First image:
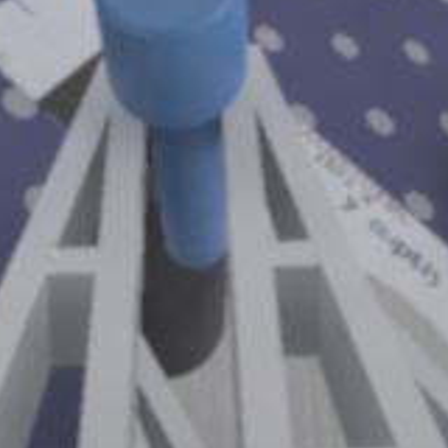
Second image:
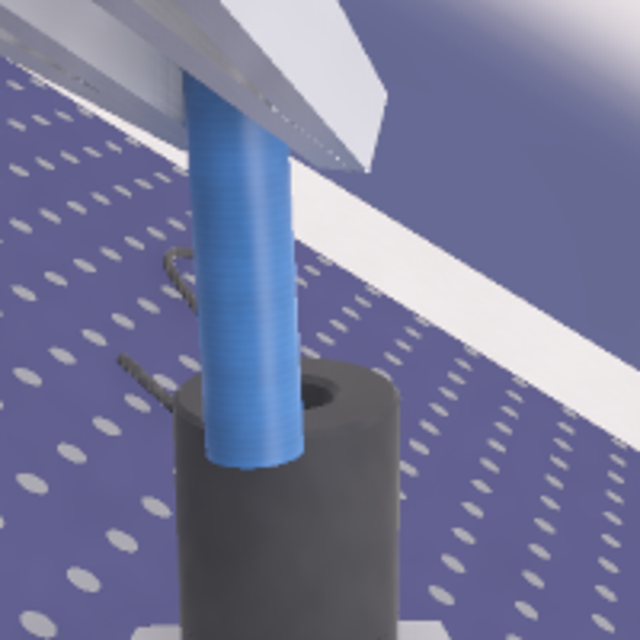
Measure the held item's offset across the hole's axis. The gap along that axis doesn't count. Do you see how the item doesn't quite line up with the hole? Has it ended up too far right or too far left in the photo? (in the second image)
It's ended up too far left.
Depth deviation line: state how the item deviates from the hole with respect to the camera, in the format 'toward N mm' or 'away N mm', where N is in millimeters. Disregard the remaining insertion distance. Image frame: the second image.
toward 11 mm
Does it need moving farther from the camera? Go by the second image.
Yes.
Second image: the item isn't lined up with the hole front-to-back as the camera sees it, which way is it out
forward, toward the camera
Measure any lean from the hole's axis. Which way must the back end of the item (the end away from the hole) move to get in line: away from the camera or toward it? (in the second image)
Toward it
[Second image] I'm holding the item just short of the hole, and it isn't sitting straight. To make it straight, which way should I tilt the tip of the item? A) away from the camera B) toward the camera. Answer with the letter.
A
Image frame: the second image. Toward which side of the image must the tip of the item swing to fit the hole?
Left
